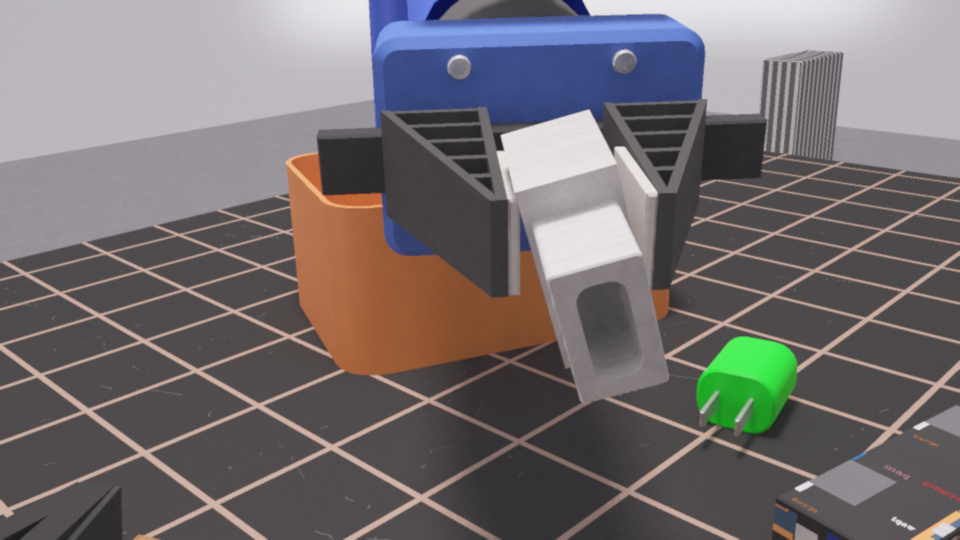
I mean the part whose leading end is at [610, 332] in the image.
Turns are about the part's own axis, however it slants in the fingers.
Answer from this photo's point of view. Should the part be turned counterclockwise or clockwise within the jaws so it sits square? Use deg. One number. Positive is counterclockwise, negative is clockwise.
-15

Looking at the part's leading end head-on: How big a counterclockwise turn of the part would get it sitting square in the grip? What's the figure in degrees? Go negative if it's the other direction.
-15

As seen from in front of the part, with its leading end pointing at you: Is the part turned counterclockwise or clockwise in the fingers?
counterclockwise

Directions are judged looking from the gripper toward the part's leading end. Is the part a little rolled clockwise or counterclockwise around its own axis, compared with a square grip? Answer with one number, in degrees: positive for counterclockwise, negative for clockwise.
-15
